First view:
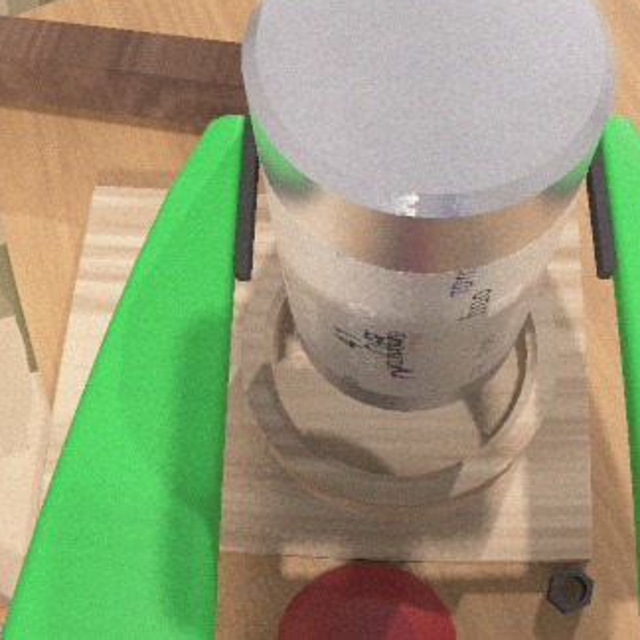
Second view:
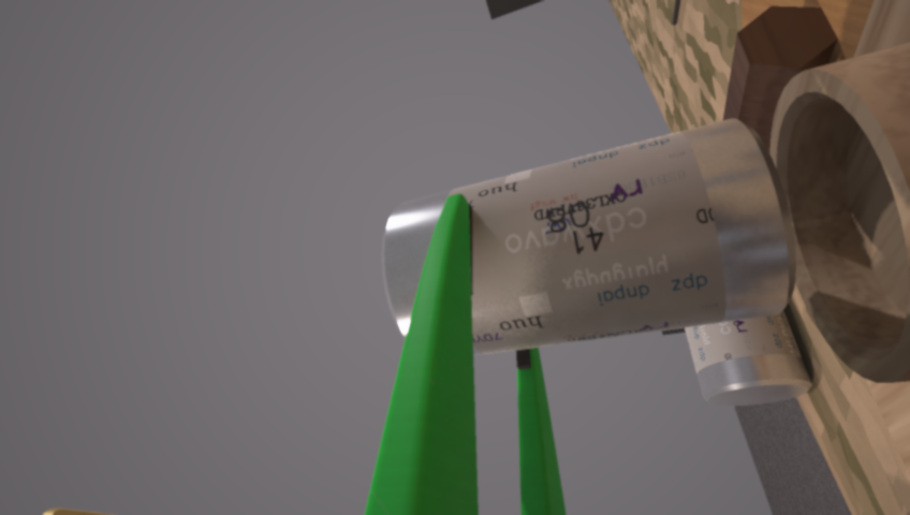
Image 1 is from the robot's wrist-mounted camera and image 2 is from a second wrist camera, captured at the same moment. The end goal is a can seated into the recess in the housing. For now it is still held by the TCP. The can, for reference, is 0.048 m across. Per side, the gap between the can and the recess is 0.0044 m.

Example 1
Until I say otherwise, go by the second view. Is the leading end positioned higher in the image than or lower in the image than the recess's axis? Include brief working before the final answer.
Leading end at (758, 214), recess at (826, 225)
Gap along the axis ≈ 12.4 mm
Pushed straight in, it lands at (818, 203)
Its miss has a component of 23.3 px up in the image
Scale that way ≈ 4.35 px/mm
Offset = 23.3 / 4.35 = 5.4 mm
Answer: Higher
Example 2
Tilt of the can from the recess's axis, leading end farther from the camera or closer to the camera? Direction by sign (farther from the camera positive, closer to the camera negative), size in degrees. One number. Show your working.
Leading end at (758, 214)
50 mm back along its center line: (552, 254)
If it were straight, that would be at (552, 254)
The difference has a component of 0.0 px closer to the camera
At about 0.49 px/mm, that's 0.0 / 0.49 = 0.0 mm
Its back end leans asin(0.0 / 50) = 0° that way
Answer: 0
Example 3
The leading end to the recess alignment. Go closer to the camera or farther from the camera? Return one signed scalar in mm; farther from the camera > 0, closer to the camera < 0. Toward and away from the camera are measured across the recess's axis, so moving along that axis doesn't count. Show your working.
The second view: leading end at (758, 214), recess at (826, 225)
The first view: leading end at (407, 303), recess at (399, 347)
Let g be the gap along the axis, d the offset away from the second view's camera, and s the offset downward in the second view
s ≈ -5.4 mm
In the second view it looks 12.3 mm out along the axis: 0.95 g + 0.32 d + 0.01 s = 12.3
In the first view it looks 0.7 mm across the axis (right is positive): -0.9 d - 0.43 s = 0.7
Solving: g = 12.4 mm, d = 1.8 mm
Answer: -1.8
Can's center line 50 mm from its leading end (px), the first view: (418, 191)
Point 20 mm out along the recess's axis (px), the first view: (402, 315)
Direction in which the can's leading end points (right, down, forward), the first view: [0.02, 0.55, 0.84]
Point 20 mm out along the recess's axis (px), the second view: (729, 242)
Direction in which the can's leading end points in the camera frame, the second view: [0.93, -0.20, -0.32]
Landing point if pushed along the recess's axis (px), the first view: (405, 323)
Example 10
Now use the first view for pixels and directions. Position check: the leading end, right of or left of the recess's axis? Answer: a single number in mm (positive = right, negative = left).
0.6
